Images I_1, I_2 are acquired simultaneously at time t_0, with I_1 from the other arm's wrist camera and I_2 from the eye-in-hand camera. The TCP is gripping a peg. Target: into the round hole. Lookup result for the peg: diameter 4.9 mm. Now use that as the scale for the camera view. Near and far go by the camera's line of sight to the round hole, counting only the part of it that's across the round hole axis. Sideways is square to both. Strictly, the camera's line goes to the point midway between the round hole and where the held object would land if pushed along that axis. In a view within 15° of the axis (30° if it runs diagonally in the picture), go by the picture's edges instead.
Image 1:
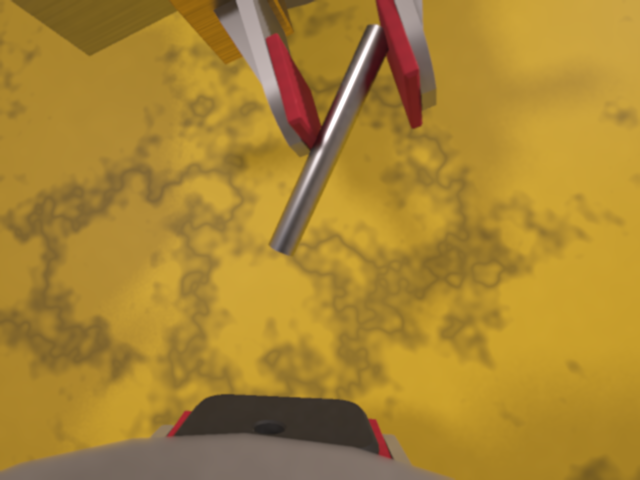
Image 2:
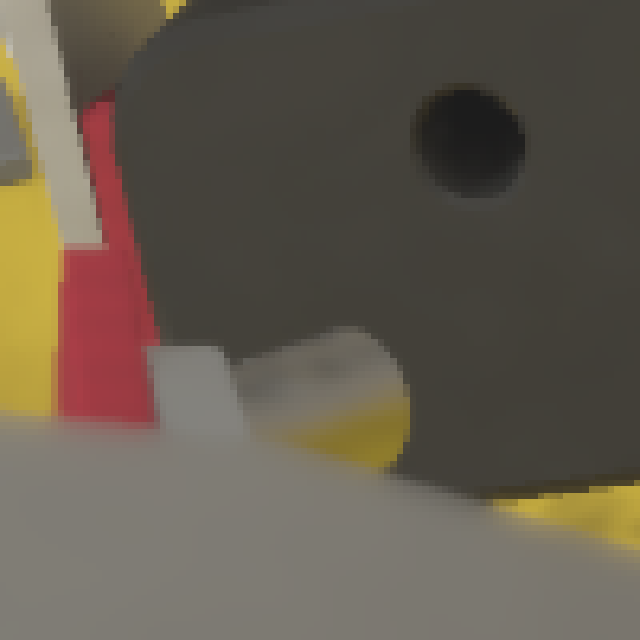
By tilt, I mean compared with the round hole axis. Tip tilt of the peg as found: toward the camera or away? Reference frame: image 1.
As found, the tip is tilted 14° away from the camera.
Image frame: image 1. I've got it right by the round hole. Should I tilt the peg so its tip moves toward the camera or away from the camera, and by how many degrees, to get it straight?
Tip toward the camera, 14°
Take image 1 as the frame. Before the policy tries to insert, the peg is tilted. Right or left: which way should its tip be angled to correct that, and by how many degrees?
Right, 20 degrees
